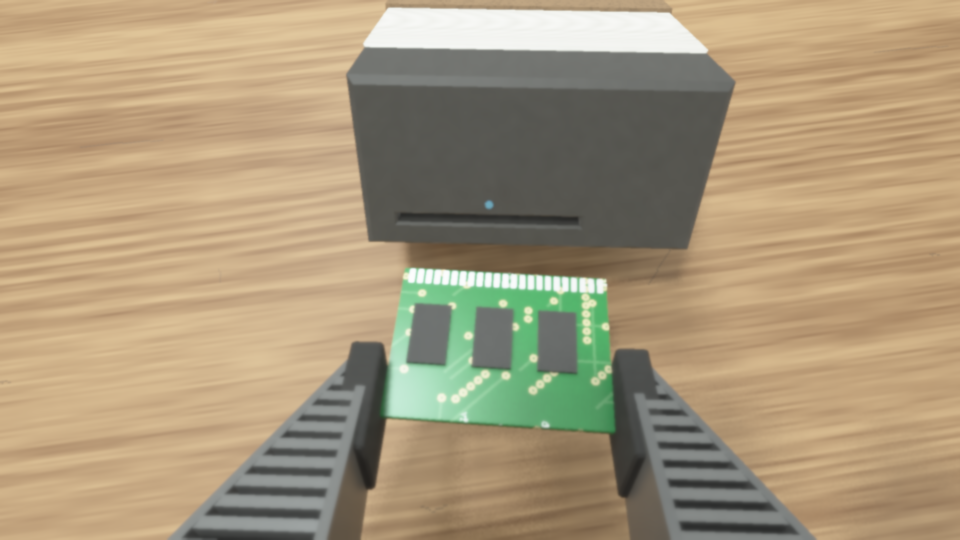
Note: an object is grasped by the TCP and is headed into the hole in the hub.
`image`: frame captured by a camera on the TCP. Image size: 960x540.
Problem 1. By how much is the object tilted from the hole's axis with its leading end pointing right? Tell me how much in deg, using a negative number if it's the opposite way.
3

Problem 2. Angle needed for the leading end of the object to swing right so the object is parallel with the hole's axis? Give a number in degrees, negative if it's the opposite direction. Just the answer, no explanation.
-3

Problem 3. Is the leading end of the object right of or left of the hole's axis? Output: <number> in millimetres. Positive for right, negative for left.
4

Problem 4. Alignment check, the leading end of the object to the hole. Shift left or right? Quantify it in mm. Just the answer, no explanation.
4 mm left

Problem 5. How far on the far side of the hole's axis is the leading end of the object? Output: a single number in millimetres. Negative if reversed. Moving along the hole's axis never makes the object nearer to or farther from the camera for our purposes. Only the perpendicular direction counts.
2

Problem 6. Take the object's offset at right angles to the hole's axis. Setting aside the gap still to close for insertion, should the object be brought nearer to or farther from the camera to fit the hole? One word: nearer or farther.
nearer

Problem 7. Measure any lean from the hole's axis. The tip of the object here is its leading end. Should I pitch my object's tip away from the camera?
Yes.

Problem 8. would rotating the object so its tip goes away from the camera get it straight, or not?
yes

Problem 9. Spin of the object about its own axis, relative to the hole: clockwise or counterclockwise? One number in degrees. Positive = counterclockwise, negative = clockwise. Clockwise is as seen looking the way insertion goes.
0

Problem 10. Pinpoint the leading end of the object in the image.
(504, 274)

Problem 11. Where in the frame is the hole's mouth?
(488, 220)

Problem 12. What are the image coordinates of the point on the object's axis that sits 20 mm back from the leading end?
(500, 352)

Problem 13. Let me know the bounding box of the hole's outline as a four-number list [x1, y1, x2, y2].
[396, 213, 581, 227]

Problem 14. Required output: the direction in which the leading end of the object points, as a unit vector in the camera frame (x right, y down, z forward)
[0.07, -0.84, 0.54]

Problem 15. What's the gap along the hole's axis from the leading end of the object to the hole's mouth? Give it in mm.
21 mm

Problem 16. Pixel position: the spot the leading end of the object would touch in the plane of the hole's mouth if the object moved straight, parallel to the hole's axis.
(504, 227)
